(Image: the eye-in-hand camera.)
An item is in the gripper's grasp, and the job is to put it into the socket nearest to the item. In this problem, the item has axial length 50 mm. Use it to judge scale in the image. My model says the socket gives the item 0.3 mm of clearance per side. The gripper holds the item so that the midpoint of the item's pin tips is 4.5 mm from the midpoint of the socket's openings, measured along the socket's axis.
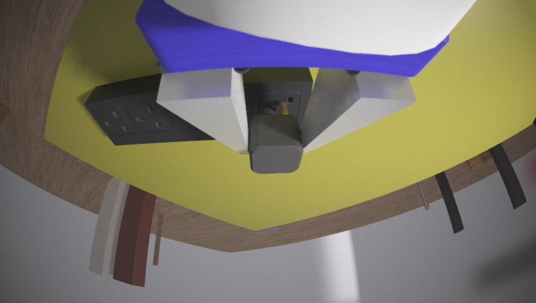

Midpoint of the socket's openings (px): [278, 110]
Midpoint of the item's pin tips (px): [272, 114]
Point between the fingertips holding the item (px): [273, 146]
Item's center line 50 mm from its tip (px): [275, 162]
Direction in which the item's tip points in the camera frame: [-0.03, -0.82, 0.57]
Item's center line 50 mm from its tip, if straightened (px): [275, 162]
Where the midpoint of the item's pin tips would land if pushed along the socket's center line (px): [271, 110]
